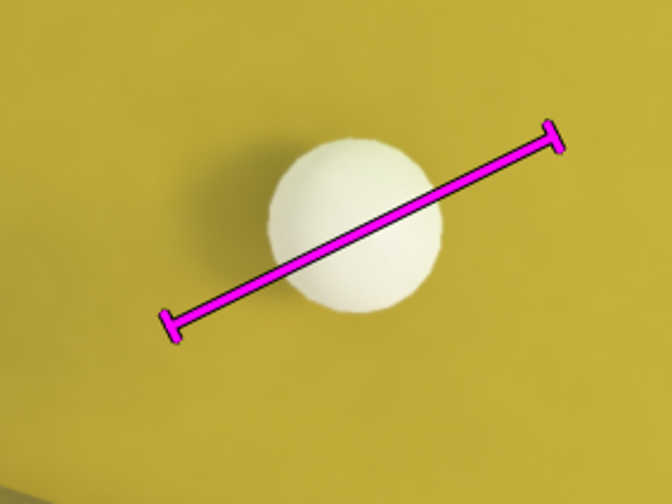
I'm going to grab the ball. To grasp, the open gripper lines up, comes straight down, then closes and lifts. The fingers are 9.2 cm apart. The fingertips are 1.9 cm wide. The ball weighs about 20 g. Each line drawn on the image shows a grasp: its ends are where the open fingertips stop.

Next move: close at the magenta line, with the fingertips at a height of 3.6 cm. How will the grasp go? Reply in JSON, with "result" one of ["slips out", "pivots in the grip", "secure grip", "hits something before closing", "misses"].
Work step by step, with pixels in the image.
Open fingertips: [170, 326] and [553, 136]
Way in: clear.
The fingers overlap it by 0.4 cm from their tips.
They meet a corner or a slope.
That's too steep for friction to hold.
Answer: {"result": "slips out"}
